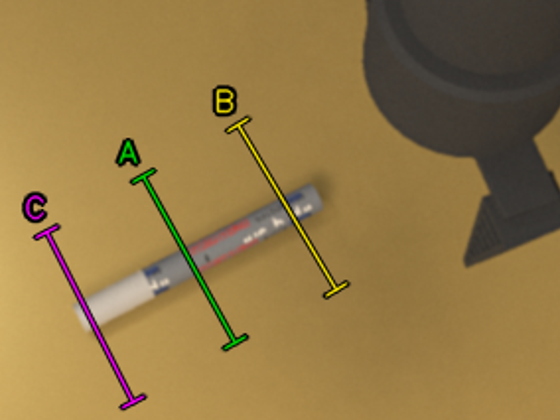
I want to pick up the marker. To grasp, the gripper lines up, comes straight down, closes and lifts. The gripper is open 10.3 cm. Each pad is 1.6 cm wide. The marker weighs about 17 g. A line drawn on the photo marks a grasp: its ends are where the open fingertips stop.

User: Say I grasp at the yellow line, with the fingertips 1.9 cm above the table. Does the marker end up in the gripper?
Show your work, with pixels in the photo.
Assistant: Open fingertips: (238, 124) and (336, 289)
Way in: clear.
Between the pads: nothing. They close 0.3 cm short of it.
Answer: No
